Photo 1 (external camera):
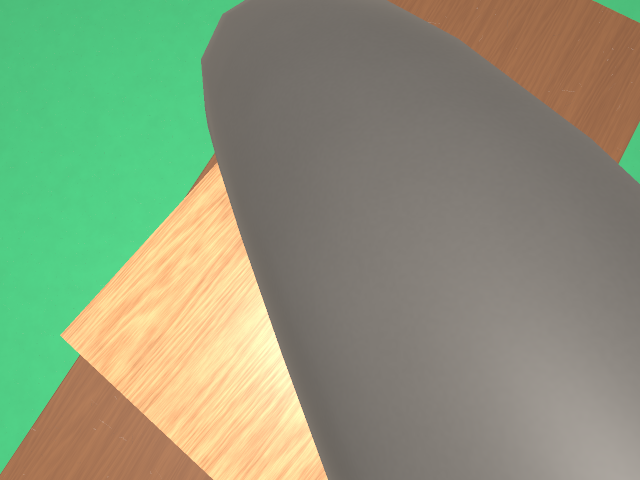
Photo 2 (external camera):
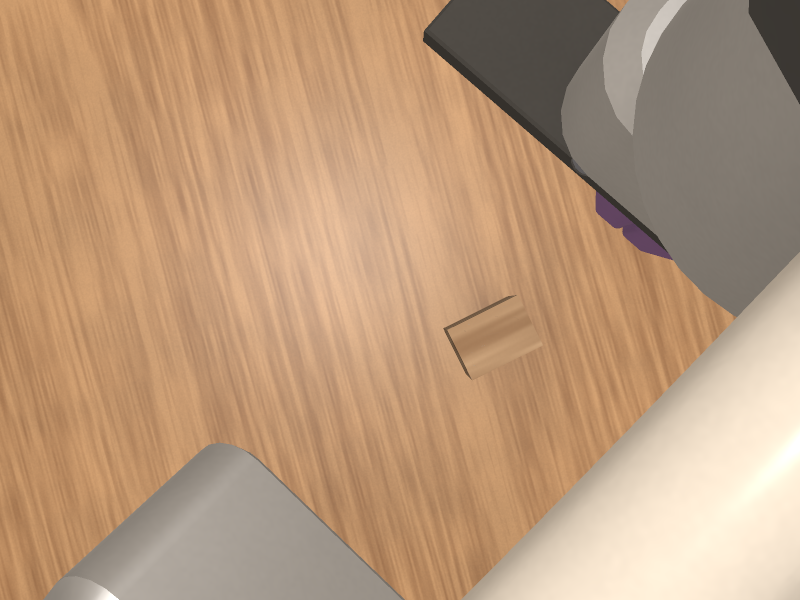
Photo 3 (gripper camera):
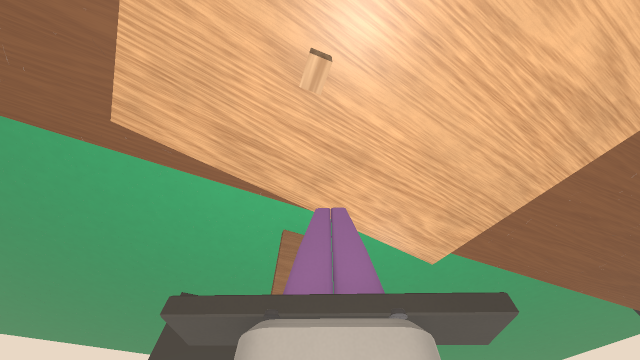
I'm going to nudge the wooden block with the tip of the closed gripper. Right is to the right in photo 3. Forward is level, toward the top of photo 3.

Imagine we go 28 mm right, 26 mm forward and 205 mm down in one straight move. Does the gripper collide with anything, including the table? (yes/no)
yes
